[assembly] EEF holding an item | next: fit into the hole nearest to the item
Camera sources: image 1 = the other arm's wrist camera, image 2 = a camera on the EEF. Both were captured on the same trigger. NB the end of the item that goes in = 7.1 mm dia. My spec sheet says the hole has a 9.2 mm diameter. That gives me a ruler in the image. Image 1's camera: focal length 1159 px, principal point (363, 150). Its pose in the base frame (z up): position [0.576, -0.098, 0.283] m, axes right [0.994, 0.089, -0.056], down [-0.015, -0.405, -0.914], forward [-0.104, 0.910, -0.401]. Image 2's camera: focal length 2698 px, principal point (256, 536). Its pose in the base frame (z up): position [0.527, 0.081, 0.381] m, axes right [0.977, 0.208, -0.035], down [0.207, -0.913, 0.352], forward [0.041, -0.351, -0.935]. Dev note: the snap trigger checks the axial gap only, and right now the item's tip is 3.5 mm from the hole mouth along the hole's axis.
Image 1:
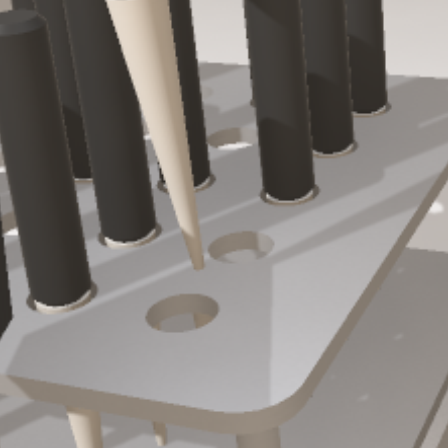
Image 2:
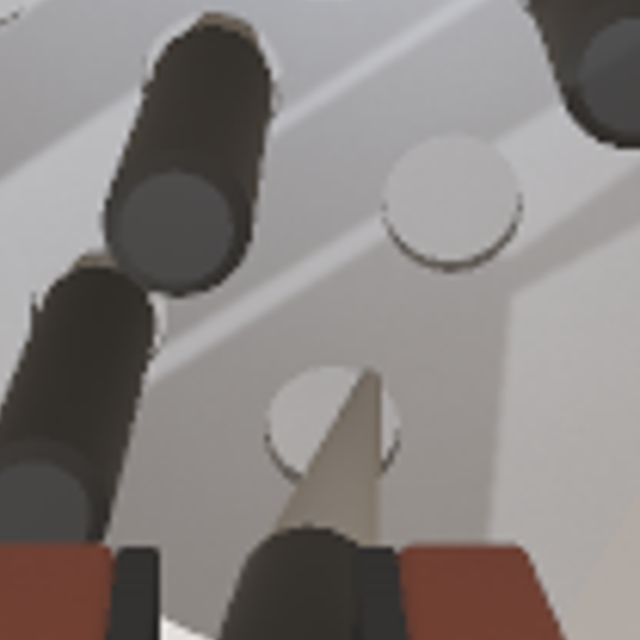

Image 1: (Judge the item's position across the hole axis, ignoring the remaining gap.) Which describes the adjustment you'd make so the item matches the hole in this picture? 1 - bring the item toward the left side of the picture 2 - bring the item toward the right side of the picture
1

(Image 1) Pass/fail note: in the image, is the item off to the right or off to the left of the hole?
Off to the right

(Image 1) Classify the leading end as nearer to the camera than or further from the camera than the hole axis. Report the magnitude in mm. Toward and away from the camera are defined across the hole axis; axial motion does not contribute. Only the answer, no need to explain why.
4.5 mm further

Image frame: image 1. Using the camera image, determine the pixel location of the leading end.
(199, 267)

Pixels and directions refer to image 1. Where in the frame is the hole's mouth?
(182, 312)

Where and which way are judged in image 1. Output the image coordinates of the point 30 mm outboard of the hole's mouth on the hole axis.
(151, 87)

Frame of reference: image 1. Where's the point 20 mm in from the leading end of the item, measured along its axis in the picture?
(166, 124)

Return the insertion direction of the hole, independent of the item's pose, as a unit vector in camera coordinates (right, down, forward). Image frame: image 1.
[0.06, 0.91, 0.40]

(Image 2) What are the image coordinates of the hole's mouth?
(332, 432)

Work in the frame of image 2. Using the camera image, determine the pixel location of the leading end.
(369, 380)

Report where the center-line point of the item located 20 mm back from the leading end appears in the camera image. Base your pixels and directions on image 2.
(341, 482)

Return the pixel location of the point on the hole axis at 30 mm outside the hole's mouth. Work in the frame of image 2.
(327, 599)

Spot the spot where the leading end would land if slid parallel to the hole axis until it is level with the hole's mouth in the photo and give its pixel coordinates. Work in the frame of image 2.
(369, 364)

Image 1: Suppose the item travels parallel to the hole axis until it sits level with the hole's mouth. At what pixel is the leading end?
(202, 291)

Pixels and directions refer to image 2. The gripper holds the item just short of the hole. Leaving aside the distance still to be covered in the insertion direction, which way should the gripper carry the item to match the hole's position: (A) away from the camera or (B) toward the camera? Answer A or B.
A

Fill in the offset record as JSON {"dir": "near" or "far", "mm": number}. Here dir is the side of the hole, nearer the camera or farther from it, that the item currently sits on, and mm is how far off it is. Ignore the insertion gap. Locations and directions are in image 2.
{"dir": "near", "mm": 4.7}

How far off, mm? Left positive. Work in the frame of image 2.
-2.5 mm

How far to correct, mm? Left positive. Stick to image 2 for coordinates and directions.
2.5 mm
